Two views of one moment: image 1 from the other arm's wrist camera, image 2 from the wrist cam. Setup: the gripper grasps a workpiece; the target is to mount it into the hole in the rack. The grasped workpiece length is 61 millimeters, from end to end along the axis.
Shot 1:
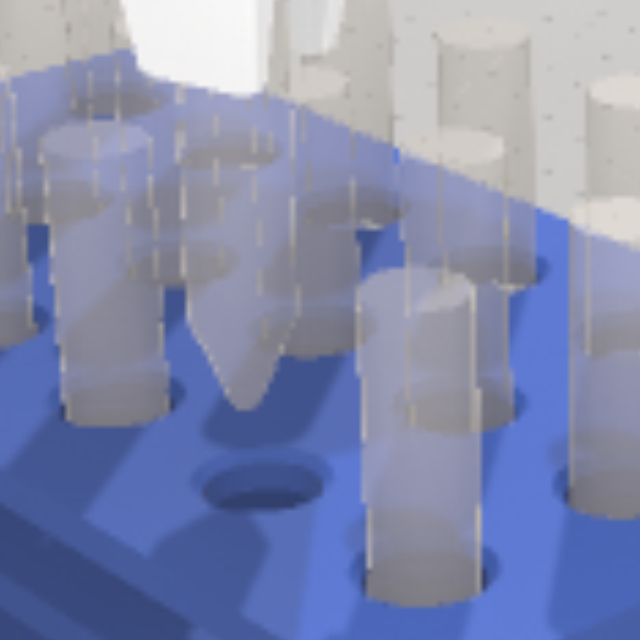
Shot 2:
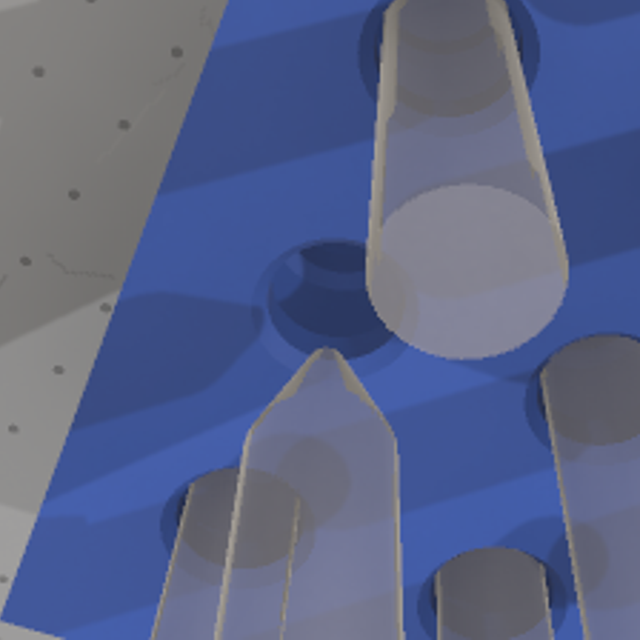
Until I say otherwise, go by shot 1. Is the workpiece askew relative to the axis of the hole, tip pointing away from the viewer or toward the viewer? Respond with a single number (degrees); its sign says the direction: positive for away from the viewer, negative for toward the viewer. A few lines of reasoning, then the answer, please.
If it were straight, the workpiece would be seen about 64° from end-on
It's seen about 66° from end-on
Its back end leans 66 - 64 = 2° away from the viewer, so its tip points toward the viewer
Answer: -2
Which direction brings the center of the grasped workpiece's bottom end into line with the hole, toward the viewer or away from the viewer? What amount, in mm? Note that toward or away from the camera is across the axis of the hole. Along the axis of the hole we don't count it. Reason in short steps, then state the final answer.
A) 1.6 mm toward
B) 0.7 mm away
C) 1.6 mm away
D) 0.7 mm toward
Shot 1: tip at (245, 404), hole at (262, 478)
Shot 2: tip at (326, 361), hole at (335, 311)
Let g be the gap along the axis, d the offset away from shot 1's camera, and s the offset to the right in shot 1
s ≈ -1.4 mm
In shot 1 it looks 8.7 mm out along the axis: 0.89 g + 0.46 d = 8.7
In shot 2 it looks 4.4 mm out along the axis: 0.6 g - 0.52 d + 0.61 s = 4.4
Solving: g = 9.4 mm, d = 0.7 mm
Answer: D
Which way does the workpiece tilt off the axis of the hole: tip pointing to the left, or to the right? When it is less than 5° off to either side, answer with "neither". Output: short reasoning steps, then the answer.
Tip at (245, 404)
30 mm back along its center line: (236, 156)
If it were straight, that would be at (230, 159)
The difference has a component of 5.5 px to the right
At about 9.24 px/mm, that's 5.5 / 9.24 = 0.6 mm
Its back end leans asin(0.6 / 30) = 1° that way, so its tip points to the left
Answer: neither
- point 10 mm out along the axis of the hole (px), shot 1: (257, 401)
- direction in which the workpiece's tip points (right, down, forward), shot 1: [-0.05, 0.91, 0.40]
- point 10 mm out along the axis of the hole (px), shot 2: (327, 381)
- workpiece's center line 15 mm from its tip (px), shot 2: (318, 493)
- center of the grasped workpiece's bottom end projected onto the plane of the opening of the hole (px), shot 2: (333, 297)
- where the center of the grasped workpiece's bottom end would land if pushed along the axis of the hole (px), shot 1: (250, 476)
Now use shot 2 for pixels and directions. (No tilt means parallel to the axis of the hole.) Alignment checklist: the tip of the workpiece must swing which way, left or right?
right
